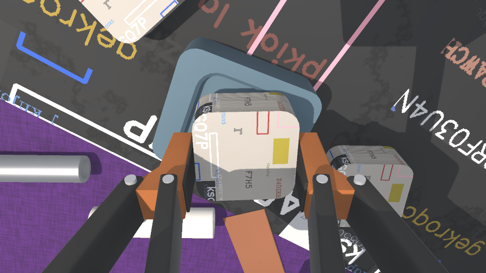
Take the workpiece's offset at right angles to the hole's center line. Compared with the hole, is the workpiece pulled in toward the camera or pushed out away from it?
Pushed out
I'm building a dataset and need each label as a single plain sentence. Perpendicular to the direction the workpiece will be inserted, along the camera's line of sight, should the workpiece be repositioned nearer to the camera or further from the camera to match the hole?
It should be repositioned nearer to the camera.
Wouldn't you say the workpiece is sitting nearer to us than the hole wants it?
No
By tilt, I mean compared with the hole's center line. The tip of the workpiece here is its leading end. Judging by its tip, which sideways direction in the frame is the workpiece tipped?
Left
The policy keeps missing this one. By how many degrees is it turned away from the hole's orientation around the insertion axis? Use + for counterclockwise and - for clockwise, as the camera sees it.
22°
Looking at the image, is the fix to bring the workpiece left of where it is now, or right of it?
The fix is to bring it left.
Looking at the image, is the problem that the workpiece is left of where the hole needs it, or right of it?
It's right of it.
